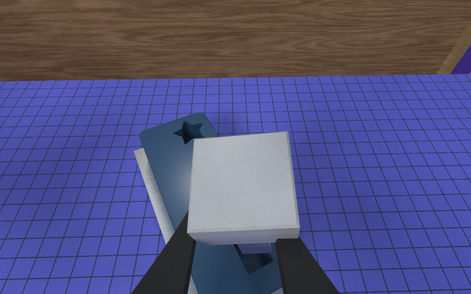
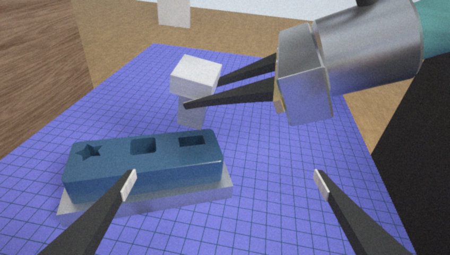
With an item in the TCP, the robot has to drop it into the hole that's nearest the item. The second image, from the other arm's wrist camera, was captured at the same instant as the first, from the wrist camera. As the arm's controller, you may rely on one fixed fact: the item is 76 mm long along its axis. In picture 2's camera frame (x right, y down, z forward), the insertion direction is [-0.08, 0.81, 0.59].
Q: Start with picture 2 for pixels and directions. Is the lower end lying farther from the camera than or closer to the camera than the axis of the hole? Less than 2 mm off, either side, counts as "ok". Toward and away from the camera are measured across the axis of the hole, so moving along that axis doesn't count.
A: Farther

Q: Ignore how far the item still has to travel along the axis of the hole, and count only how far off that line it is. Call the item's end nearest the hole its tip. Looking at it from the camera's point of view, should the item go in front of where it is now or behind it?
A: front

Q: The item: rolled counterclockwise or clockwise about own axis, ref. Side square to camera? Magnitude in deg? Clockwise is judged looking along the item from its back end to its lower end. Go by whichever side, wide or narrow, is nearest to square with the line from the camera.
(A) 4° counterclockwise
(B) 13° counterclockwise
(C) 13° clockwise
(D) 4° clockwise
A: C

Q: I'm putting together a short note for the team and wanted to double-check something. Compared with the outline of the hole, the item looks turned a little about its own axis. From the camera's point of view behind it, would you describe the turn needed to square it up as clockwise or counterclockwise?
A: Counterclockwise

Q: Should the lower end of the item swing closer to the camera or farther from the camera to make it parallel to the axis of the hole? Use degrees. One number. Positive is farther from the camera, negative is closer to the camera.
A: -10

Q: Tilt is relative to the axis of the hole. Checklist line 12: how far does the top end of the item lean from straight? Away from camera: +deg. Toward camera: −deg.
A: -10°

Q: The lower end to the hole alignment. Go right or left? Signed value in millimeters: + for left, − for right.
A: -0.5
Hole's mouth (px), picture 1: [249, 245]
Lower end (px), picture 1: [255, 228]
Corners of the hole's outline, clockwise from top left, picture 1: [227, 231], [251, 220], [273, 260], [248, 273]
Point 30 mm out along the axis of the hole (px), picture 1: [251, 227]
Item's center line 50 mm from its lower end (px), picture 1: [247, 200]
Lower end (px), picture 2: [191, 122]
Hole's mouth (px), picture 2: [191, 140]
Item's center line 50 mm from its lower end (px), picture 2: [195, 89]
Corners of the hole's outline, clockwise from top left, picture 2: [178, 137], [202, 134], [205, 143], [180, 146]
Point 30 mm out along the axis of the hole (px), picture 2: [191, 120]
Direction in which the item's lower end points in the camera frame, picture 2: [-0.18, 0.69, 0.70]
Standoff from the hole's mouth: 25.8 mm
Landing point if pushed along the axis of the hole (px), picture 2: [191, 138]
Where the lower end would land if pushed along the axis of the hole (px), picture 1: [253, 243]
